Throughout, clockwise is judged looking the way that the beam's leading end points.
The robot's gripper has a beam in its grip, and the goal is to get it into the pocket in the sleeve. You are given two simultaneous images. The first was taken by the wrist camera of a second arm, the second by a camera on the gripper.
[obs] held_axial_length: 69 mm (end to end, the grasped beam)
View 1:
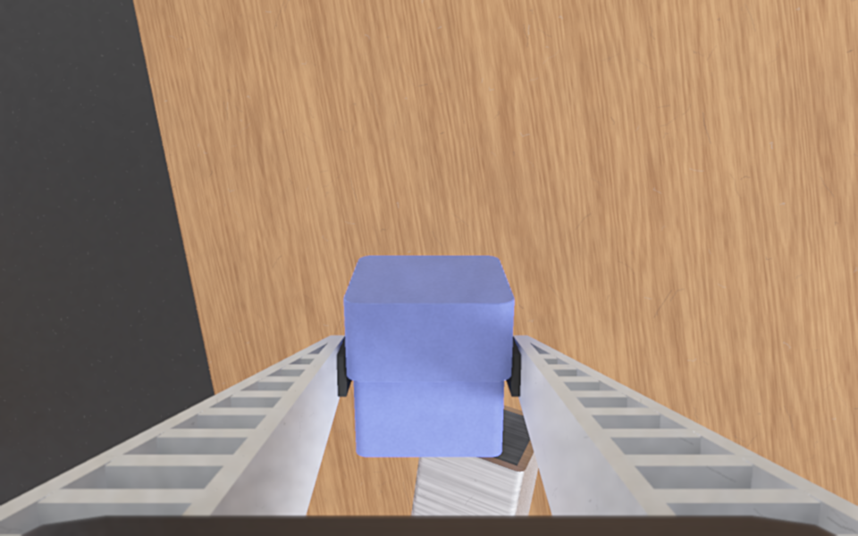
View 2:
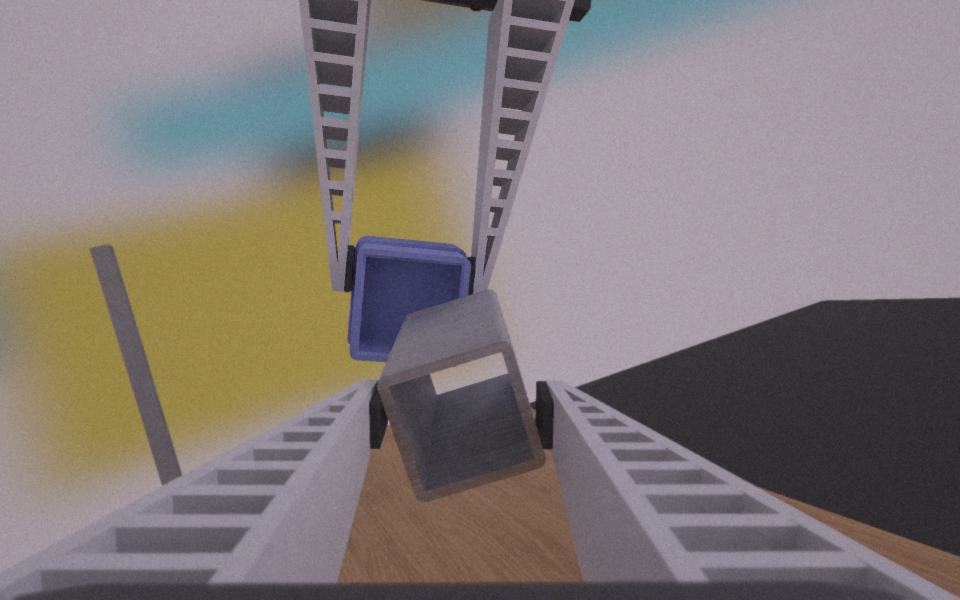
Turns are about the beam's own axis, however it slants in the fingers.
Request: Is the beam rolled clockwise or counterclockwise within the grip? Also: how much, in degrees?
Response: Counterclockwise, 17.7°
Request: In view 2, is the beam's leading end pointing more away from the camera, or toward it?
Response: Away
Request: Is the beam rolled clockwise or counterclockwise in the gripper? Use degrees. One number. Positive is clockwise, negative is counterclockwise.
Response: -17.7
